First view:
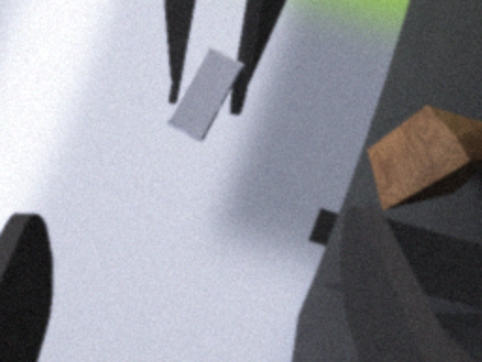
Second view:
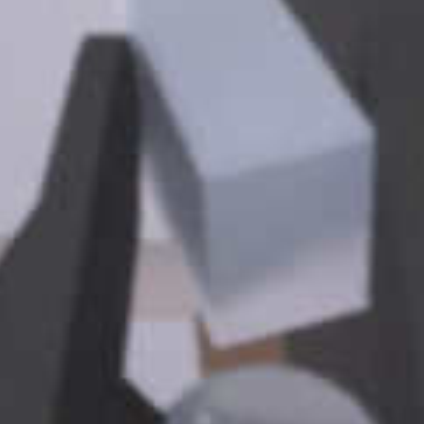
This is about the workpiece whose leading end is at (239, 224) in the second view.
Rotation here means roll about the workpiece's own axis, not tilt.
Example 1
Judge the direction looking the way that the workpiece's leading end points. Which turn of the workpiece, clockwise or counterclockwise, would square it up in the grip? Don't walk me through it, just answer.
Clockwise

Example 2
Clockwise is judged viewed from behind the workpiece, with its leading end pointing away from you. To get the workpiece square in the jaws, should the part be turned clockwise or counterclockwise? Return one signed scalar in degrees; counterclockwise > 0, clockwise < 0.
-19
